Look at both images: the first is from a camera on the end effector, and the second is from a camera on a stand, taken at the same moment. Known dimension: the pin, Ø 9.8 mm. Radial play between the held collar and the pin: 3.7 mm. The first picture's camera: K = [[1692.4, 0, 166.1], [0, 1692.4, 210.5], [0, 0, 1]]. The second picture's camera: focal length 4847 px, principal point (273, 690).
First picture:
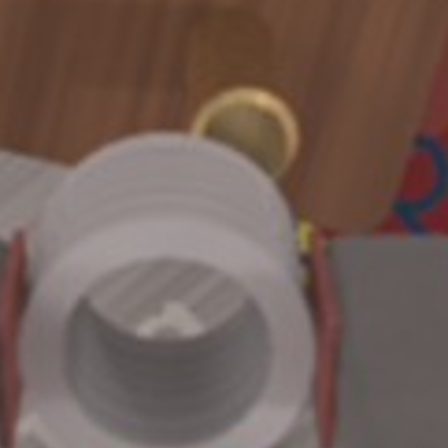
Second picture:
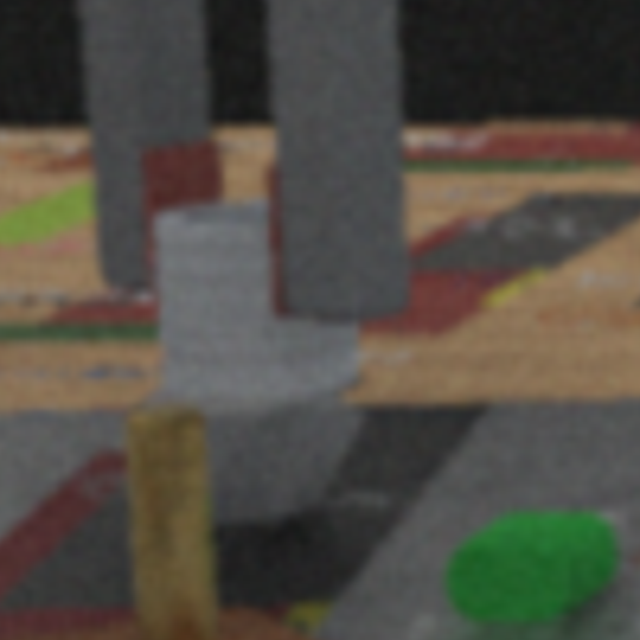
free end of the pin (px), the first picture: (244, 143)
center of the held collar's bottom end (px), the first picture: (166, 255)
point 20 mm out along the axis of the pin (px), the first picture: (255, 225)
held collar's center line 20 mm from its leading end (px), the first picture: (166, 351)
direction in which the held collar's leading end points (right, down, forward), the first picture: [0.00, -0.37, 0.93]
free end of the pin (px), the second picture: (164, 409)
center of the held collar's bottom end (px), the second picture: (262, 381)
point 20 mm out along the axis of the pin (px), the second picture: (153, 247)
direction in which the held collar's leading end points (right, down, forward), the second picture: [0.06, 0.97, 0.24]
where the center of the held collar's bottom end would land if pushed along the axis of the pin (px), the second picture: (263, 403)
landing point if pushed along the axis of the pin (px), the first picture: (166, 243)

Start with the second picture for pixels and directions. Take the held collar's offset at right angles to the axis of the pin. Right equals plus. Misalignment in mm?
12.2 mm

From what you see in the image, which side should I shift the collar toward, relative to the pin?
The left

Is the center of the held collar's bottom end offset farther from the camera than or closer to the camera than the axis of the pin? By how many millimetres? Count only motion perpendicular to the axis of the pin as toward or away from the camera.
farther, 0.1 mm

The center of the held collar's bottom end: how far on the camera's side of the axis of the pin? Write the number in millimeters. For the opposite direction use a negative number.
-0.1
